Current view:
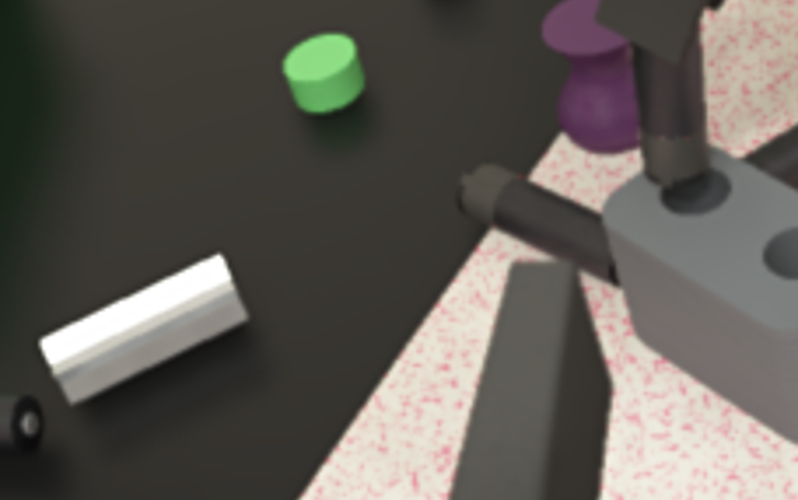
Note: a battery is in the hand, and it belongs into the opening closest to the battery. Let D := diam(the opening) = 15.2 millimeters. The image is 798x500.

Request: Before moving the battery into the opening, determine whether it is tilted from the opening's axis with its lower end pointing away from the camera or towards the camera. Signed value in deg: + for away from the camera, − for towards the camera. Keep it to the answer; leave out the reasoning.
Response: -2
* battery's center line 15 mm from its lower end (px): (671, 110)
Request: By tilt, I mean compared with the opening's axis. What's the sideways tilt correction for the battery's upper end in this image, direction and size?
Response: Left, 6°
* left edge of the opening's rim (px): (660, 198)
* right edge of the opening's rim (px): (730, 183)
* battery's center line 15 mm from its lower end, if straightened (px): (664, 113)
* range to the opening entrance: 34.6 cm
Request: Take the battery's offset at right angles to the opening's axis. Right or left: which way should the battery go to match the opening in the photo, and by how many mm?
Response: Right, 3 mm
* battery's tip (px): (676, 167)
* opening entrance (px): (695, 190)
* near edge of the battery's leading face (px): (680, 188)
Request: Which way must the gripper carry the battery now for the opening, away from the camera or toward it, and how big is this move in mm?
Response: Toward the camera, 5 mm.
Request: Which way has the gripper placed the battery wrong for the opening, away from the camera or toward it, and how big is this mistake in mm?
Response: Away from the camera, 5 mm.
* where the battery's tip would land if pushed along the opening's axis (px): (679, 179)
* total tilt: 6°
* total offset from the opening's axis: 5 mm
